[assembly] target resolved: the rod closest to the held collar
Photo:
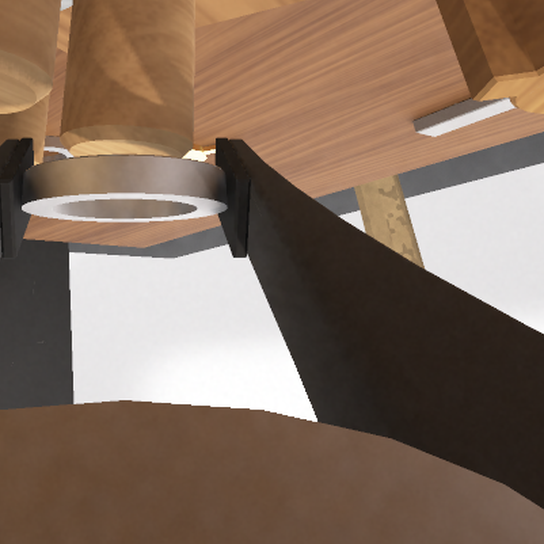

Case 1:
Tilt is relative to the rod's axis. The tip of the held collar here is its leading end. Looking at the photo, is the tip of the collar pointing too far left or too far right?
It's pointing too far left.
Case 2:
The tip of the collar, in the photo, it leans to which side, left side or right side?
left
